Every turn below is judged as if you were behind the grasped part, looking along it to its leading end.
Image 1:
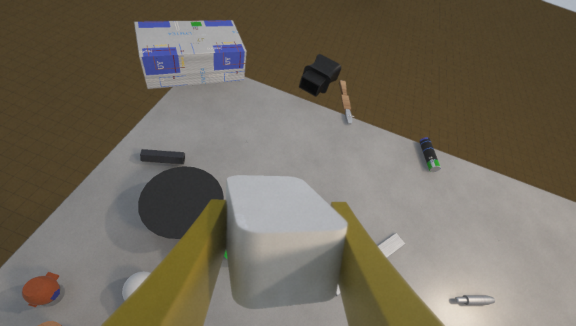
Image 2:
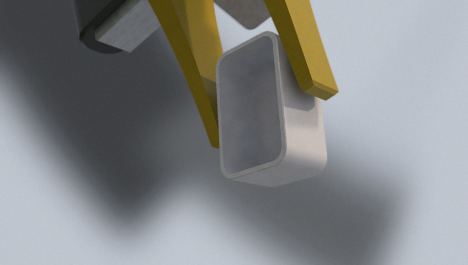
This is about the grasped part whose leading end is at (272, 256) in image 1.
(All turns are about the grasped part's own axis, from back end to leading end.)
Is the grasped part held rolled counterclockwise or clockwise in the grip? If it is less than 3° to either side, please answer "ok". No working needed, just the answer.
Counterclockwise
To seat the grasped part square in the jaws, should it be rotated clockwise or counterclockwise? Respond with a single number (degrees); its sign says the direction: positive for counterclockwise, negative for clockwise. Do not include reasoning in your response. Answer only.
-14
